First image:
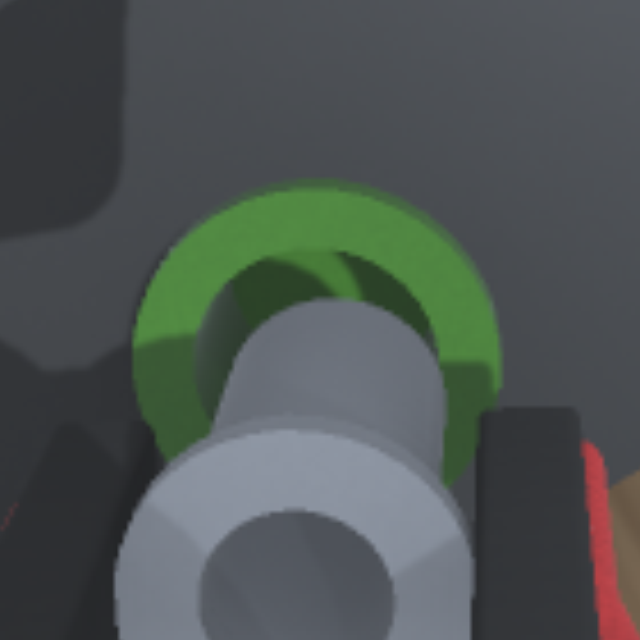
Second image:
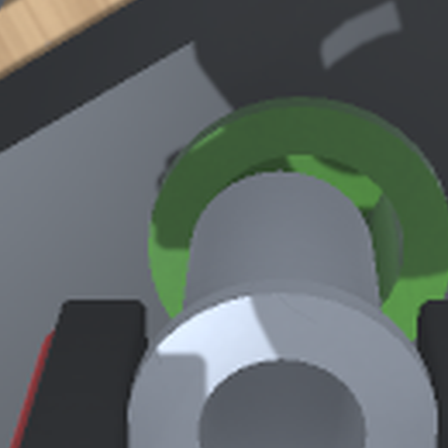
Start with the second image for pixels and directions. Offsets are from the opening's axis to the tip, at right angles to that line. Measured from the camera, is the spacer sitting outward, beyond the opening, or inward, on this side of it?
Inward

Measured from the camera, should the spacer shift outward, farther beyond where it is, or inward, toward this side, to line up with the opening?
Outward

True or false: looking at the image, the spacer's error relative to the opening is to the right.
False

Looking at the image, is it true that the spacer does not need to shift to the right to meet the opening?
No
